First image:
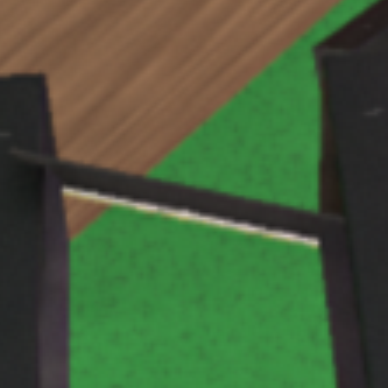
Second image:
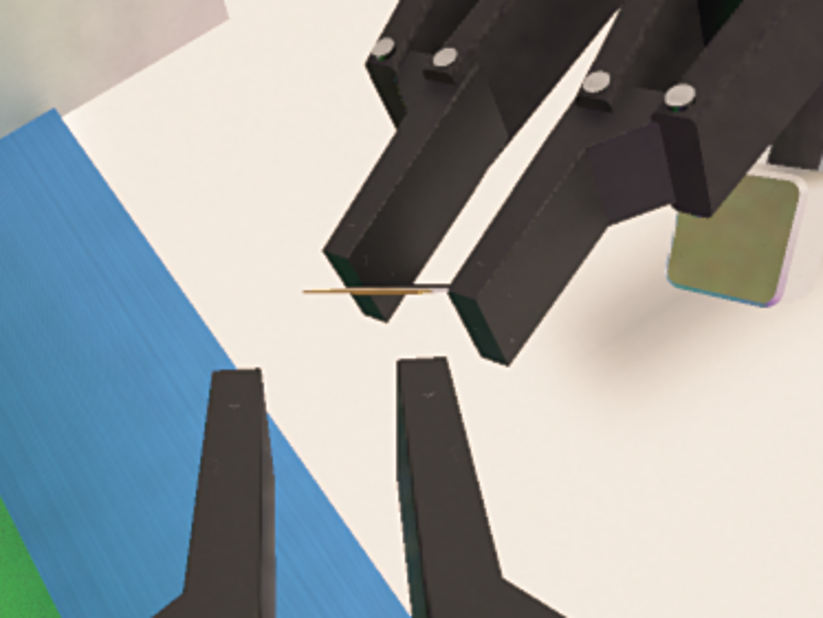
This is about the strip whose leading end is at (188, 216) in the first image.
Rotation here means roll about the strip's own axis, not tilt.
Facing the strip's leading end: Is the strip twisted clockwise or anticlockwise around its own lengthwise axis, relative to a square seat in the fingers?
anticlockwise
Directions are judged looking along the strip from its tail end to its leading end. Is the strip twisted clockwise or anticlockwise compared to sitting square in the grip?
clockwise
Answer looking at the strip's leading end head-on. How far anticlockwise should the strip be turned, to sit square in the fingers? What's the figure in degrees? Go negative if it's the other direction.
-15.1
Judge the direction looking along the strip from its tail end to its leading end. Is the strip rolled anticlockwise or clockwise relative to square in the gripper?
clockwise
